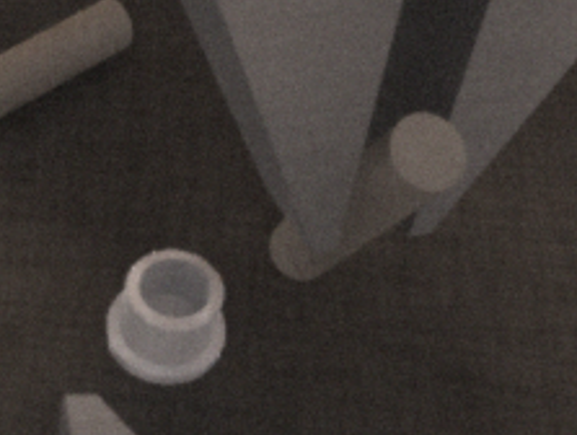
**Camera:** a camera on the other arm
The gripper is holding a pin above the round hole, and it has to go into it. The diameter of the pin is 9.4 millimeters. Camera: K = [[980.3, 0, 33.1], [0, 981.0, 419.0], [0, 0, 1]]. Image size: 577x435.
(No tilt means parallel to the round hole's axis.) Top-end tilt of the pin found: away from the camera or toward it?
The top end is tilted 14° toward the camera.
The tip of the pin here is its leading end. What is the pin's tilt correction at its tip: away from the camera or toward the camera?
The tip needs 14° toward the camera.
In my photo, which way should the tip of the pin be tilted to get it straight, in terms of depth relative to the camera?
Toward the camera
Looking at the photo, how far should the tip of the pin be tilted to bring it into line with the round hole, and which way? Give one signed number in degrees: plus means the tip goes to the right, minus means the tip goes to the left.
15°
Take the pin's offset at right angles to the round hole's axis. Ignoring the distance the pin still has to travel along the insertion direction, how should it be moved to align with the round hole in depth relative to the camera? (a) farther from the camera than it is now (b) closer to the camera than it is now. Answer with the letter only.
b
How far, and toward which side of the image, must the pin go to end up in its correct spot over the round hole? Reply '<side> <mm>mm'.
left 15.5mm
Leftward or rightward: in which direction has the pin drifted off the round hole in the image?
Rightward
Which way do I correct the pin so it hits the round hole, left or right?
left
